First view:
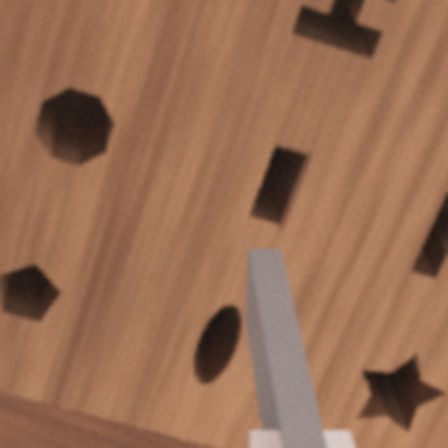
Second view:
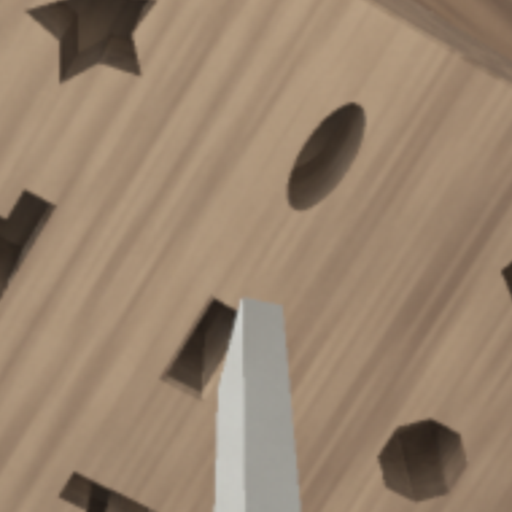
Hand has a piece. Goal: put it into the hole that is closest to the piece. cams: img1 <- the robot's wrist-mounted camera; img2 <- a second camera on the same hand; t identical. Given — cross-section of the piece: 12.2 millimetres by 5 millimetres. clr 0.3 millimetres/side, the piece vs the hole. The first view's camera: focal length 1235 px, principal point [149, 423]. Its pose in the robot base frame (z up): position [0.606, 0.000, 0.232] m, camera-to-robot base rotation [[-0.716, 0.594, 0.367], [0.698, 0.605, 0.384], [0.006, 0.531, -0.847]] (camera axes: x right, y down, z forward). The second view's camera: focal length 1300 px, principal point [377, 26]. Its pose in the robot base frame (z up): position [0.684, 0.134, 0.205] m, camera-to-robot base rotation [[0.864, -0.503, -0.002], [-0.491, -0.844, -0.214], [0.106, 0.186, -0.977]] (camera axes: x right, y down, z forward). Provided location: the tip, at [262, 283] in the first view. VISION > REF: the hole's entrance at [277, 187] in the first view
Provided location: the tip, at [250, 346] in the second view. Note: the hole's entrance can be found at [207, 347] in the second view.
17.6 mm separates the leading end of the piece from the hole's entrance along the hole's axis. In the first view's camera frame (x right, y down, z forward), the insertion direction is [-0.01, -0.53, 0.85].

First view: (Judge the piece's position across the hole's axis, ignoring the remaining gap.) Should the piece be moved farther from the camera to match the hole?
No
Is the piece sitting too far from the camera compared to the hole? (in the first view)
Yes
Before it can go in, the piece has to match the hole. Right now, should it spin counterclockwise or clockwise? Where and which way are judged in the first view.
clockwise
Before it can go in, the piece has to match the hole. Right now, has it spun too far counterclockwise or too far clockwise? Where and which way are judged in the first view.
counterclockwise
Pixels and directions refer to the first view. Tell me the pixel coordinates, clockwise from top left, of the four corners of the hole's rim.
[275, 146], [307, 156], [280, 226], [248, 217]
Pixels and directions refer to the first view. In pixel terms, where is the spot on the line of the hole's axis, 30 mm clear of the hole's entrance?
[297, 263]
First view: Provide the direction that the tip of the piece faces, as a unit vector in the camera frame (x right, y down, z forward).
[-0.01, -0.53, 0.85]
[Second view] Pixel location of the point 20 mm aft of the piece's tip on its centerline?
[252, 425]
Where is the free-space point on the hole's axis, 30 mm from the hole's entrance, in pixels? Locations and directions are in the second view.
[201, 460]
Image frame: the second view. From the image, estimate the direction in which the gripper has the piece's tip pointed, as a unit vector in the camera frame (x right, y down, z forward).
[-0.11, -0.19, 0.98]
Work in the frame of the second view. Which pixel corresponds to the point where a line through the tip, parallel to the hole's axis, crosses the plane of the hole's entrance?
[248, 291]
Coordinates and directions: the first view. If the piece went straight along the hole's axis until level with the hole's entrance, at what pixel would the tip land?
[253, 238]
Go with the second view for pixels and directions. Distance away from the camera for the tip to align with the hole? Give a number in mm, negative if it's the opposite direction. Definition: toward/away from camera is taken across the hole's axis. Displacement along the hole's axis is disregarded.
8.1
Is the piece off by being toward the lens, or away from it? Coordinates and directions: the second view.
Toward the lens, 8.1 mm.
